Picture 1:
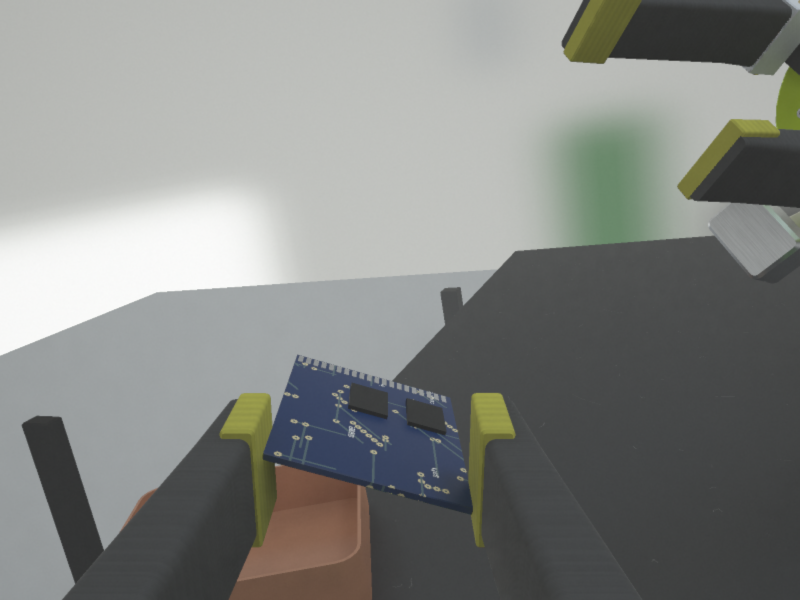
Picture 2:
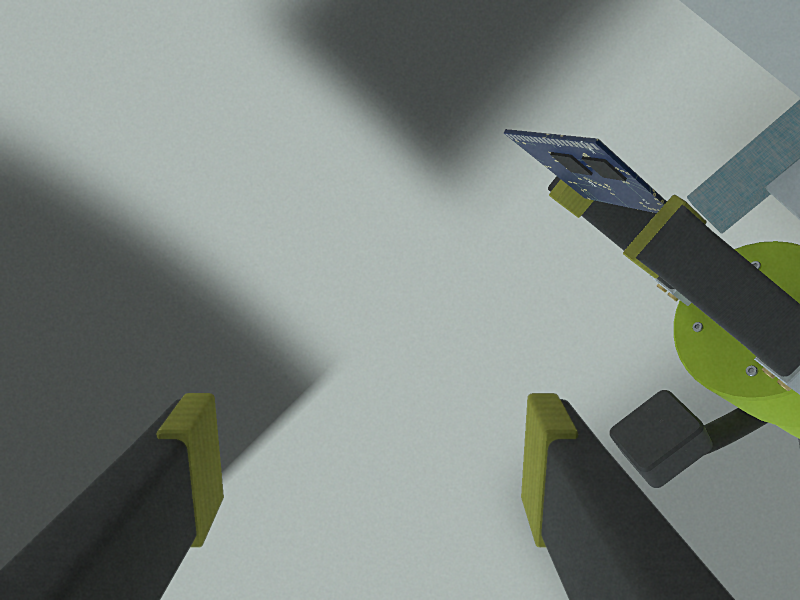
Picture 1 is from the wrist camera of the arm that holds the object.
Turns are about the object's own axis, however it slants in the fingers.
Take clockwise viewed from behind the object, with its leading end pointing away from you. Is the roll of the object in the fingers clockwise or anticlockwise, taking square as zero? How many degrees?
clockwise, 17.6°

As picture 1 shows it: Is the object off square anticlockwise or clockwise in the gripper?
clockwise

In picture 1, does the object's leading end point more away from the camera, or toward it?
away
